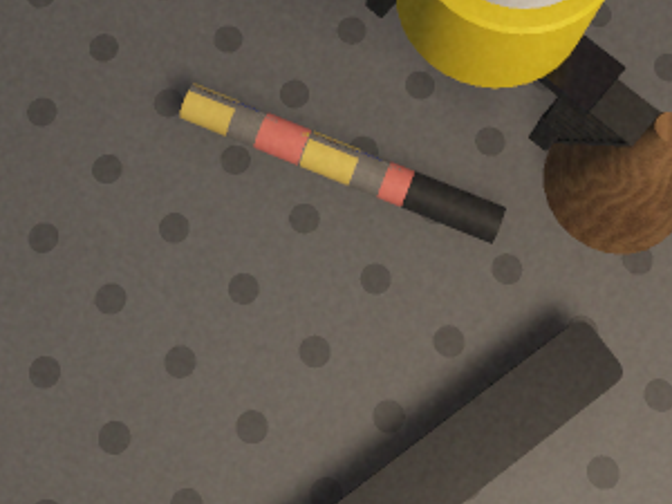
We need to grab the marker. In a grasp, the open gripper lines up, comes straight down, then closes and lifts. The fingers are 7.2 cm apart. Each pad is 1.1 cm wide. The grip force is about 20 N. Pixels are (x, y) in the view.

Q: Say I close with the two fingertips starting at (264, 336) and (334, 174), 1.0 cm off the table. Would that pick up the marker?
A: No
